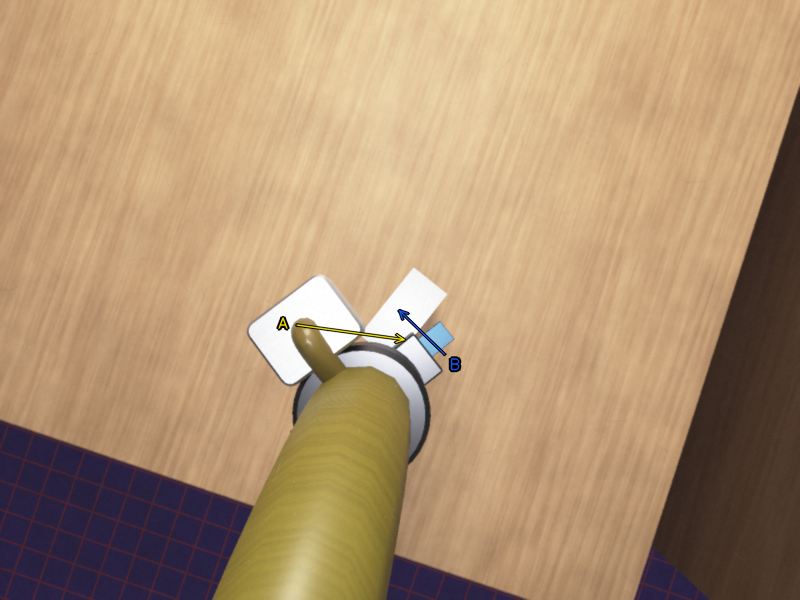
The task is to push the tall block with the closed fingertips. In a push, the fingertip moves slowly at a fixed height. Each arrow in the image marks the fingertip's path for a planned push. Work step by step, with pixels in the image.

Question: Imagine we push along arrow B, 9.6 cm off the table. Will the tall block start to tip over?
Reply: Center of mass: (403, 314)
Path: (444, 354) to (399, 310)
The push is 9.6 cm up, and the edge of the base is 1.6 cm past the center of mass.
Tipping takes table friction over about 0.2, and most tables have more.
Answer: Yes.
